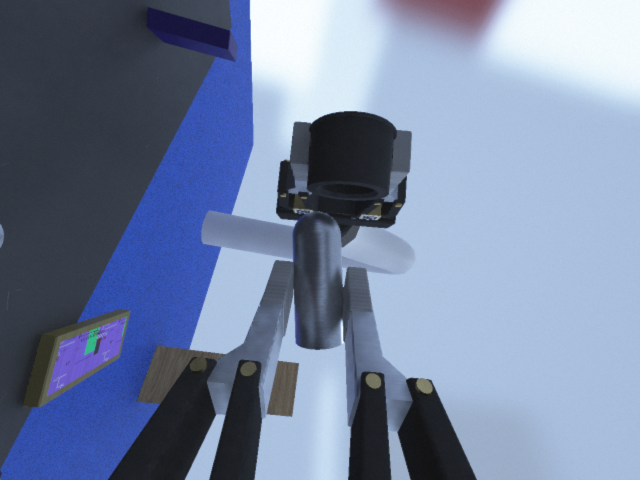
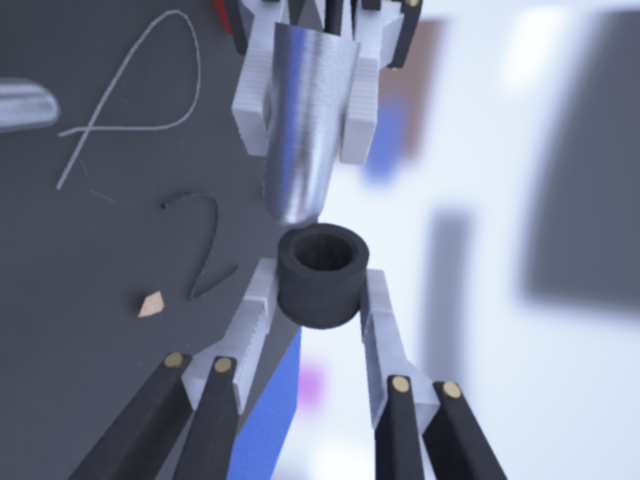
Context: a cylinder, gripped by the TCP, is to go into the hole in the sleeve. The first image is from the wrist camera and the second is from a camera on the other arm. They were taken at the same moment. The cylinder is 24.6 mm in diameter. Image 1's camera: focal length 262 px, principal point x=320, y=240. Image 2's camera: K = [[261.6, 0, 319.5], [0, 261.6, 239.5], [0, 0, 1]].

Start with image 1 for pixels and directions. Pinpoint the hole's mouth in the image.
x=347, y=192

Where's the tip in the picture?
x=315, y=212

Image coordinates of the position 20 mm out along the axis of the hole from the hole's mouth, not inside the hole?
x=343, y=231

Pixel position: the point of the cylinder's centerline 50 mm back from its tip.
x=319, y=311

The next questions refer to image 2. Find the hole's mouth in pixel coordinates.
x=323, y=247

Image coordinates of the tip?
x=290, y=222

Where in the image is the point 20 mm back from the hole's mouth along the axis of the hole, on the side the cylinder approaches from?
x=327, y=208

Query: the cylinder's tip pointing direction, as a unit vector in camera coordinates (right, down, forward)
[-0.19, 0.78, 0.59]

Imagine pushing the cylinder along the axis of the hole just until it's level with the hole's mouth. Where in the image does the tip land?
x=290, y=244

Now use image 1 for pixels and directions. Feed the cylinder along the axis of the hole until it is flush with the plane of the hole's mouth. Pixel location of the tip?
x=317, y=189

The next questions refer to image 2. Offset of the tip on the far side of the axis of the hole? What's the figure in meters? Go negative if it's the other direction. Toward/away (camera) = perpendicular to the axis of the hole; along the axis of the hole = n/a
+0.0011

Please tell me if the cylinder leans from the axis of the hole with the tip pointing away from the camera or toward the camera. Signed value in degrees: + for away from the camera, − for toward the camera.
+0.6

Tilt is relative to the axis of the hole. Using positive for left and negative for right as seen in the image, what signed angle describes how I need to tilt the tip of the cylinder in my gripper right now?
-7.0°

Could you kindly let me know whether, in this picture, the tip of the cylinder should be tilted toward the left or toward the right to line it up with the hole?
The tip should be tilted toward the right.

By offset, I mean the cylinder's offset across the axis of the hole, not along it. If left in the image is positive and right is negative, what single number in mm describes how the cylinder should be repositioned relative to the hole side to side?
-14.8 mm

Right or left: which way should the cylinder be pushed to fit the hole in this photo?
It should be pushed to the right.

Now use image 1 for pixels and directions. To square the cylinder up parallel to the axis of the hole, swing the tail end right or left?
left

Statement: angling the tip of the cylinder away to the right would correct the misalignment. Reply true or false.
true
